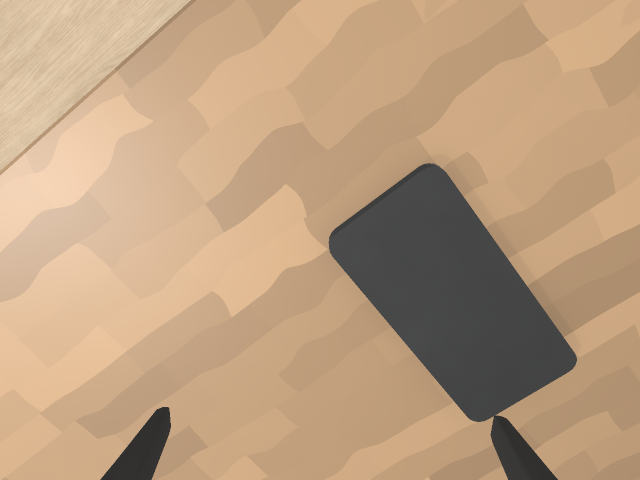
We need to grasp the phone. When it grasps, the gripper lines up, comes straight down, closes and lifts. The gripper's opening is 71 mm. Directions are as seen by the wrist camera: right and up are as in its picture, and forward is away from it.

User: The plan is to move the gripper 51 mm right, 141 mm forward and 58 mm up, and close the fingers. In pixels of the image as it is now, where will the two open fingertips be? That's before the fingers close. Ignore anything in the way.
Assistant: (355, 202) and (496, 206)

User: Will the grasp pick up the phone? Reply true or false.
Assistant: false

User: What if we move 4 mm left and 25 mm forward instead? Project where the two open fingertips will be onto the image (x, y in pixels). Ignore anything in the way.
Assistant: (184, 384) and (447, 391)

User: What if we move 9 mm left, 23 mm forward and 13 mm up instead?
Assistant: (162, 338) and (429, 345)

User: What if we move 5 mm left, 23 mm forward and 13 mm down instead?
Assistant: (178, 433) and (444, 440)

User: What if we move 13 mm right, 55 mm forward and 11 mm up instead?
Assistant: (259, 325) and (472, 330)
